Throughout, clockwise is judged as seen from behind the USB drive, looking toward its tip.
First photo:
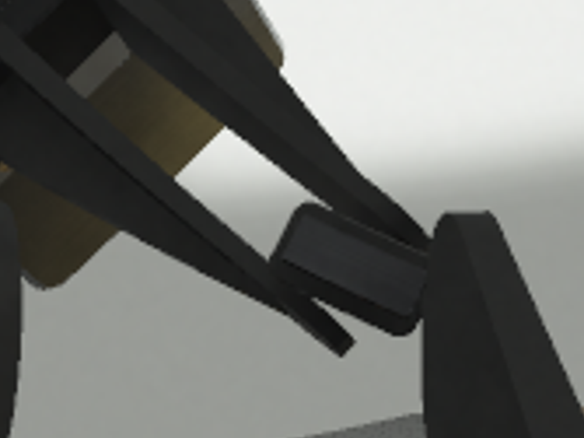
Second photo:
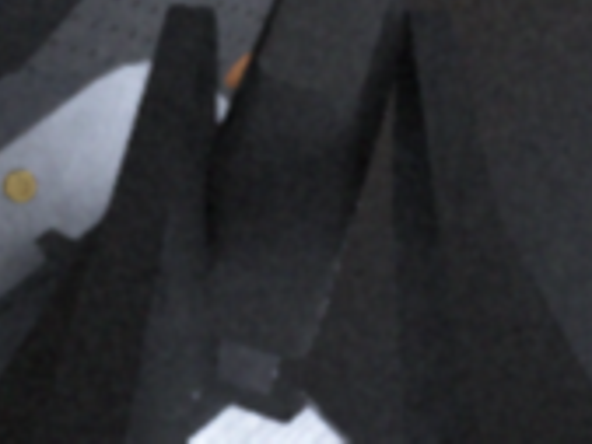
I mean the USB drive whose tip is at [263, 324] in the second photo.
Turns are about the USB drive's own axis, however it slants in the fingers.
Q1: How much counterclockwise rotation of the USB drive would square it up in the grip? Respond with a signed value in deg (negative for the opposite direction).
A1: 15
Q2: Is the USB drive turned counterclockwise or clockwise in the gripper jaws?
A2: Clockwise
